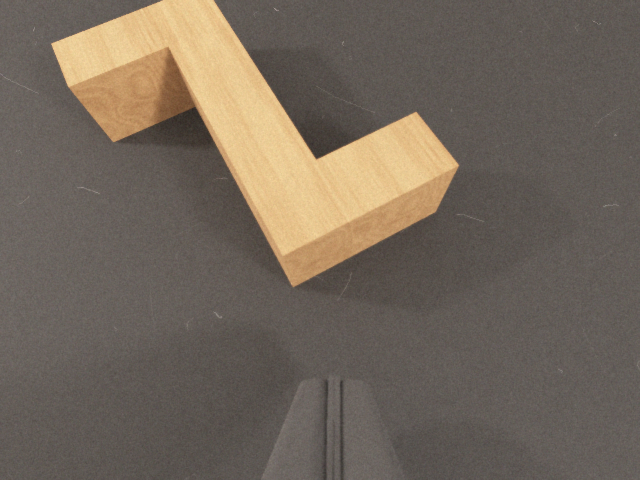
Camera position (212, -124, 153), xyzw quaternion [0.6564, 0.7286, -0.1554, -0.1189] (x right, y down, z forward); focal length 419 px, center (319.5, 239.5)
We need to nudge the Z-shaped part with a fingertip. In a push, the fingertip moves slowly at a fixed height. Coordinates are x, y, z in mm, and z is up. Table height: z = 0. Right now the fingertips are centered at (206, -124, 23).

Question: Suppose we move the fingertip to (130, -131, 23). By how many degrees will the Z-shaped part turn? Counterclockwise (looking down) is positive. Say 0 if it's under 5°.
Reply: 12

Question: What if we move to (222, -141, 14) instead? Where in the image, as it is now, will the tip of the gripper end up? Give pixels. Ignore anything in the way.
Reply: (275, 443)
